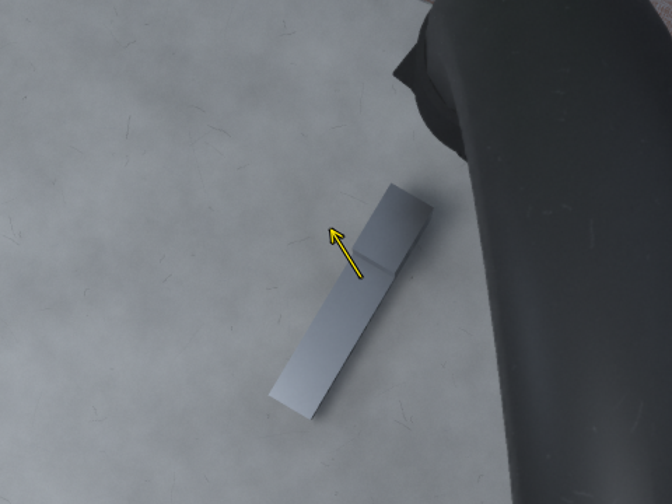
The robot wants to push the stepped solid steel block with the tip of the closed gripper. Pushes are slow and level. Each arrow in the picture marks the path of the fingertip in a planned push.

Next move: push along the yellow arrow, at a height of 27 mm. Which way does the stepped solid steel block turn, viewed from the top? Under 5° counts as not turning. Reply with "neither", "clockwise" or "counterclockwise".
neither
